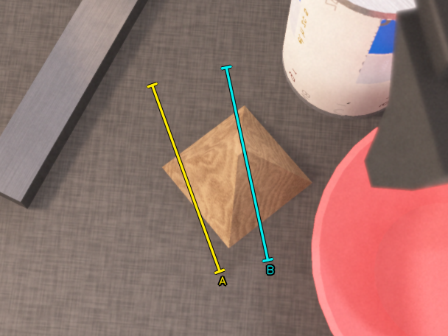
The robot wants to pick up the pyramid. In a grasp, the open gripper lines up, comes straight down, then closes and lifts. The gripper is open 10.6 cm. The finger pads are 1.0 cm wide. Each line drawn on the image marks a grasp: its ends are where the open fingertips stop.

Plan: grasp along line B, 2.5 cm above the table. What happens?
It slips out of the fingers as they lift.
